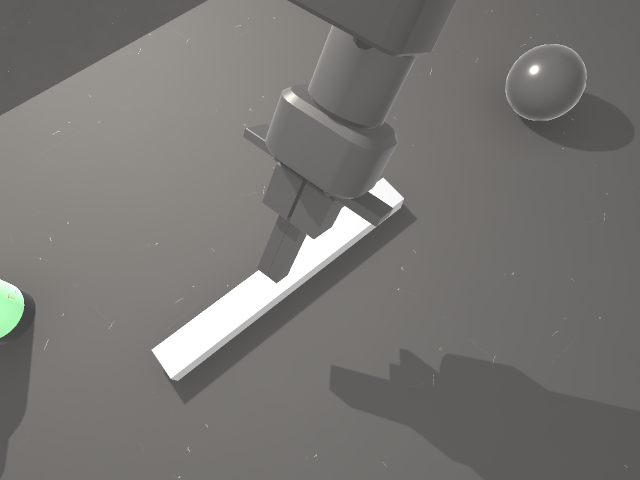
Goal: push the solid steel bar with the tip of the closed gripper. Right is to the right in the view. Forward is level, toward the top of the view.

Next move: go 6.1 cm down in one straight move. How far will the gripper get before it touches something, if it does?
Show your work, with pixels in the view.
Path of the gripper's tip: (271, 273) to (279, 298)
Height above the table: 6.9 cm to 0.7 cm
After 4.9 cm, a finger hits the solid steel bar at (274, 286).
Answer: About 4.9 cm
